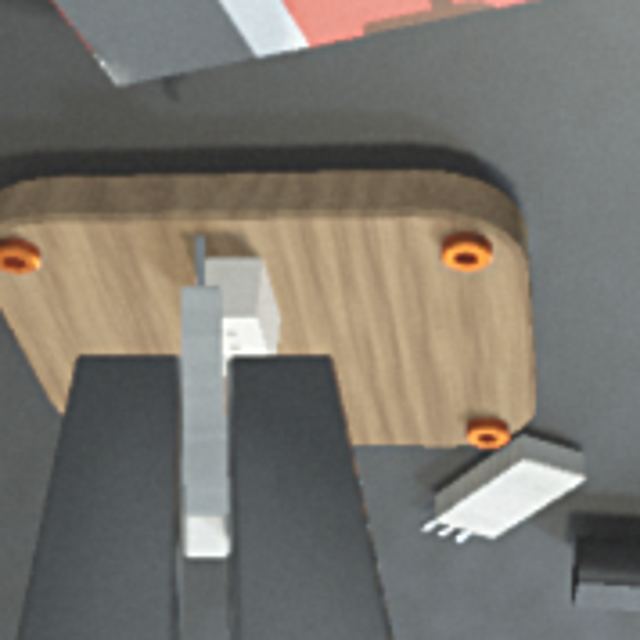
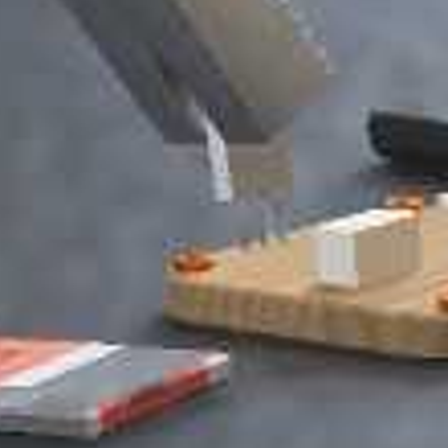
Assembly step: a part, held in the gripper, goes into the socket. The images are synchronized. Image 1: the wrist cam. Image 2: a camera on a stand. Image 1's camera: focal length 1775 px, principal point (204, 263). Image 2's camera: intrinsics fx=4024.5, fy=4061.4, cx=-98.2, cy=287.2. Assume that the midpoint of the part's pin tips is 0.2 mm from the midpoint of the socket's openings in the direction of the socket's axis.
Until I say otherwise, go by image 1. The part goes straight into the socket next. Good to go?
Not yet. Tilt the part's tail end 7 deg left, pivoting on its leading end. Roll it 11 deg counterclockwise, as seen from its tail end. Move the part 4 mm right and 17 mm away from the camera. Then guide it straight in.
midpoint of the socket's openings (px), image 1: (234, 347)
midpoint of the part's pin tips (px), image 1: (200, 255)
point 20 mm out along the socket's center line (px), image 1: (213, 535)
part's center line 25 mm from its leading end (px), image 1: (206, 508)
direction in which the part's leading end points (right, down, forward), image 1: [-0.02, -0.84, 0.54]
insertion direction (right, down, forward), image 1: [0.11, -0.85, 0.52]
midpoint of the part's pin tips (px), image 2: (264, 246)
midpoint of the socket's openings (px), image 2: (367, 220)
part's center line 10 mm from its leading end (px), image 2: (251, 161)
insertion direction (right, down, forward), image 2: [0.09, 0.97, 0.20]
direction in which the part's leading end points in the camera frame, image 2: [0.16, 0.98, 0.10]
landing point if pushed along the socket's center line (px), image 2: (264, 248)
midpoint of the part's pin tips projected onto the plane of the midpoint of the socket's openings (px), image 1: (200, 253)
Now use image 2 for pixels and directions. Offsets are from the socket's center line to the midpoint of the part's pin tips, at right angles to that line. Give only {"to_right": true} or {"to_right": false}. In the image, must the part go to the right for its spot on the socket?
{"to_right": true}
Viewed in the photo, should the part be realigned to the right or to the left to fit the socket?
Right
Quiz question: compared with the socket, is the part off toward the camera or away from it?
Toward it
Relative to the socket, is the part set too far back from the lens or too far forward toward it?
Too far forward toward the lens, 12 mm.
